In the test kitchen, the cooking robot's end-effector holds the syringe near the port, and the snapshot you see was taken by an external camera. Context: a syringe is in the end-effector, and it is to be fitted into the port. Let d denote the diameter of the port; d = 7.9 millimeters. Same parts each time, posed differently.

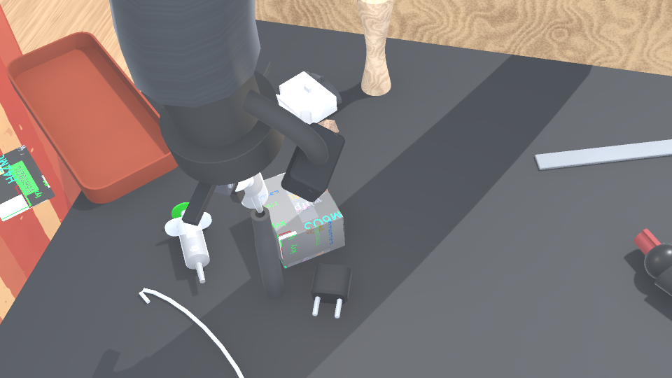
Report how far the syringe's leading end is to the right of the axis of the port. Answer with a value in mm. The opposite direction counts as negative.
0.6
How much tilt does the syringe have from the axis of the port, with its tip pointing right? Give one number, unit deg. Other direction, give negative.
6
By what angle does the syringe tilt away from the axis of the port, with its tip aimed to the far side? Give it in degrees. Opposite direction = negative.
9
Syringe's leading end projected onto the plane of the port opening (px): [260, 210]
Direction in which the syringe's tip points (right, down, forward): [0.12, 0.50, 0.86]

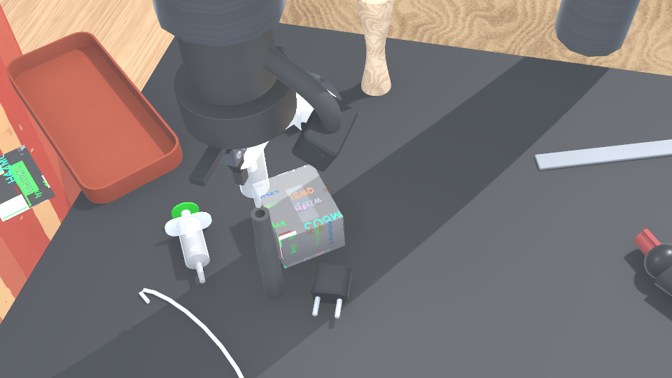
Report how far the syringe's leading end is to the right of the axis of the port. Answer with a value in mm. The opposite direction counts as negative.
0.0
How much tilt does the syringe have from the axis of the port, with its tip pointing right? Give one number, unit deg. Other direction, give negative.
0
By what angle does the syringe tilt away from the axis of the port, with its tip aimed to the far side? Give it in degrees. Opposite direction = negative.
0
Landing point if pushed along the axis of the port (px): [260, 213]
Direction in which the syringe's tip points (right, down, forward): [0.05, 0.64, 0.77]

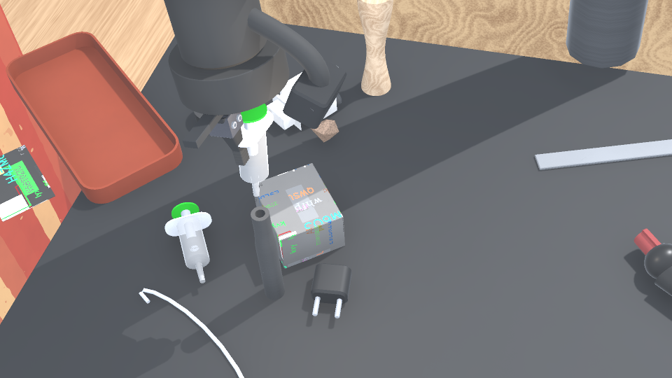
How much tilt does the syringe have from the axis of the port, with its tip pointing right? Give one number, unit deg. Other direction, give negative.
-4
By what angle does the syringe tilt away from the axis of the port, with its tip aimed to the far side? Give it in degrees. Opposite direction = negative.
-6
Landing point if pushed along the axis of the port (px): [258, 204]
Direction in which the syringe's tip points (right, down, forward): [0.00, 0.72, 0.69]

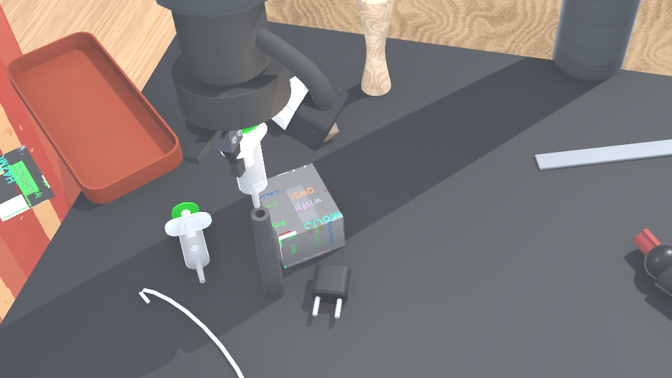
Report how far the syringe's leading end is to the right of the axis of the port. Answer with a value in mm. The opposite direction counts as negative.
-1.1
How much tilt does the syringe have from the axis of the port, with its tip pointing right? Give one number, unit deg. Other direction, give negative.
0
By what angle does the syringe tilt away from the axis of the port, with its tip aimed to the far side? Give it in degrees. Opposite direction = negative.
-8
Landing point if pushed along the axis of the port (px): [257, 210]
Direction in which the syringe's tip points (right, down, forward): [0.07, 0.73, 0.67]

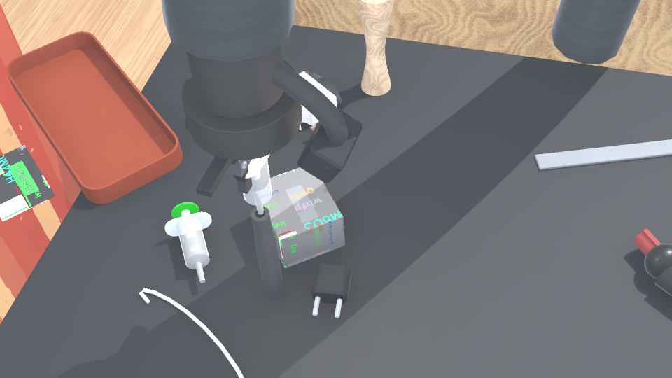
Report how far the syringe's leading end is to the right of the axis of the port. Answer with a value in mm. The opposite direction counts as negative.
0.7
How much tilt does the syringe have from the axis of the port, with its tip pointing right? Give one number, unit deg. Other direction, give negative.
-1
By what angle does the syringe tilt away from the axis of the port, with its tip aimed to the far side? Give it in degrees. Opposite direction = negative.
1
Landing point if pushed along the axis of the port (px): [260, 212]
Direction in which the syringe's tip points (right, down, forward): [0.03, 0.63, 0.78]

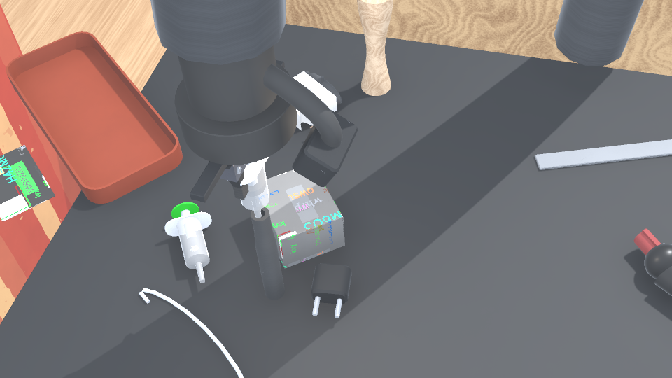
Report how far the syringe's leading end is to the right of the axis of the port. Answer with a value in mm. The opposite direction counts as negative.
-1.6
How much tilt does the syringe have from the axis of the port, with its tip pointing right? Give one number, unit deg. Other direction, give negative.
0
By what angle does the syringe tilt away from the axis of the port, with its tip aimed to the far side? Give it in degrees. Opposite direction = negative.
3
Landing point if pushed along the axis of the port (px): [258, 217]
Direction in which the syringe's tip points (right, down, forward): [0.03, 0.61, 0.79]

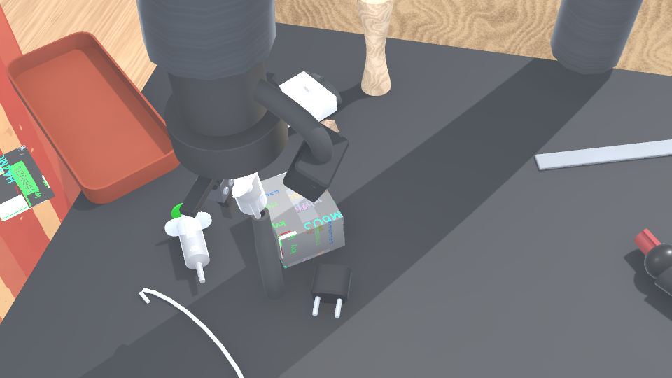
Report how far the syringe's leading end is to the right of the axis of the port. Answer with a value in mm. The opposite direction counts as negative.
-1.8
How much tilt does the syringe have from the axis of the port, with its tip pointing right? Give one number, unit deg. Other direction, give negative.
5
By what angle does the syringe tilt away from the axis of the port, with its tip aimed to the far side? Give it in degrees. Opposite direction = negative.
8
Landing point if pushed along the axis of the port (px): [258, 216]
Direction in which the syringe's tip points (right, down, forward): [0.11, 0.51, 0.86]
